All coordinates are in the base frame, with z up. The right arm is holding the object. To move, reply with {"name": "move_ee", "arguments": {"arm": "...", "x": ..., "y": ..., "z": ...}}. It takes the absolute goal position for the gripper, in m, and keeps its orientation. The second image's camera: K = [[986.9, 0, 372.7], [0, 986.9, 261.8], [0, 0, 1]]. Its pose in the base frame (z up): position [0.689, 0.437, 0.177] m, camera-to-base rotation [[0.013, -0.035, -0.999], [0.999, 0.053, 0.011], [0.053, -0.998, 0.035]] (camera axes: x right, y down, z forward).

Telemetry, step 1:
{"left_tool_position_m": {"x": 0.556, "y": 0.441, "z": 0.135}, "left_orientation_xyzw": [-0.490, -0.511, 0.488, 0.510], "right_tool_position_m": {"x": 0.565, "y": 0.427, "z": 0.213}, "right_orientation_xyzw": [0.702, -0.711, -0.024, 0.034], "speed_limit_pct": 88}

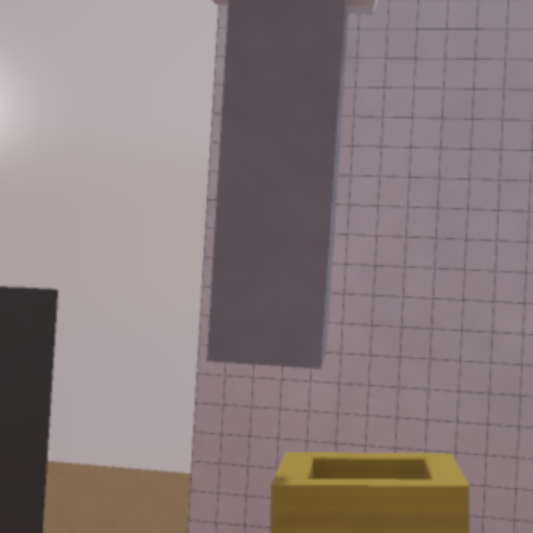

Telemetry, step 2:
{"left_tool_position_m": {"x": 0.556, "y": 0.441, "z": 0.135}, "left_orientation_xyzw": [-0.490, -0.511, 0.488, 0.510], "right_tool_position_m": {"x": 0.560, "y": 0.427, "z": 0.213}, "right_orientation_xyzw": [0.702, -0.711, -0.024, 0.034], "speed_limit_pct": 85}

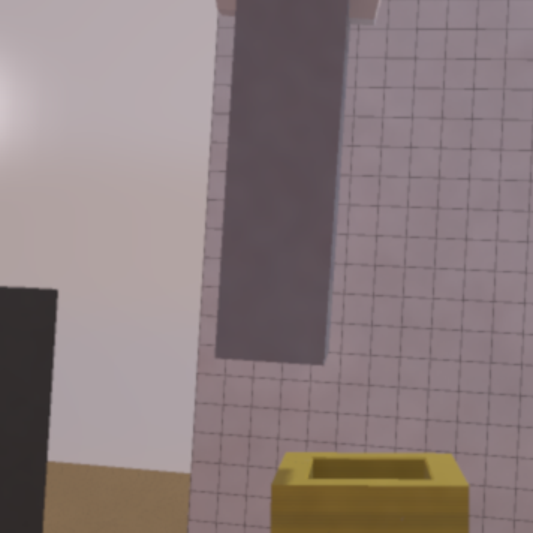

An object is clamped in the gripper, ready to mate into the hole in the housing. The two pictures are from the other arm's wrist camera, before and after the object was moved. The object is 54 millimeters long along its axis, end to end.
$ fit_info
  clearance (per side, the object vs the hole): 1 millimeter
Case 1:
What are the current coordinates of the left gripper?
{"x": 0.556, "y": 0.441, "z": 0.135}

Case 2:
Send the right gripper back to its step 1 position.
{"name": "move_ee", "arguments": {"arm": "right", "x": 0.565, "y": 0.427, "z": 0.213}}
